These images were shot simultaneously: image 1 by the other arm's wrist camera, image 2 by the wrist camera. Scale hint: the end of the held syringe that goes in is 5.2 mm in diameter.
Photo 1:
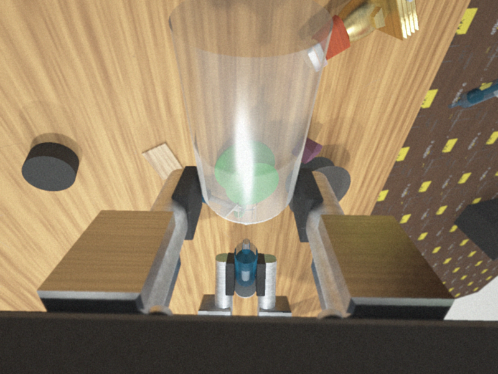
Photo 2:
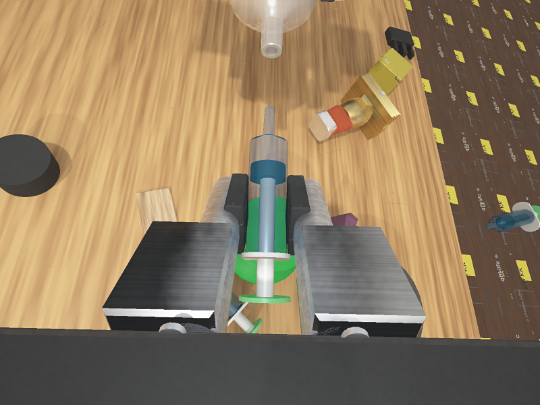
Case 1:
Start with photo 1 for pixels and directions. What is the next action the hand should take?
It's lined up and straight, so push it straight in.
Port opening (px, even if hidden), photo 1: x=247, y=217
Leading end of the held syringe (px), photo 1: x=246, y=241
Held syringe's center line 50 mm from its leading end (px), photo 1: x=245, y=271
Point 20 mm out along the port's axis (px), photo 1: x=246, y=235
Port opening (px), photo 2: x=271, y=51
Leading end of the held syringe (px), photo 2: x=269, y=108
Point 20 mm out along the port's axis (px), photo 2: x=270, y=91
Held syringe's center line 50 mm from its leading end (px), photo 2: x=266, y=224
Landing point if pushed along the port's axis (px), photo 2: x=271, y=51
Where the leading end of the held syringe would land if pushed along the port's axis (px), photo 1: x=246, y=217
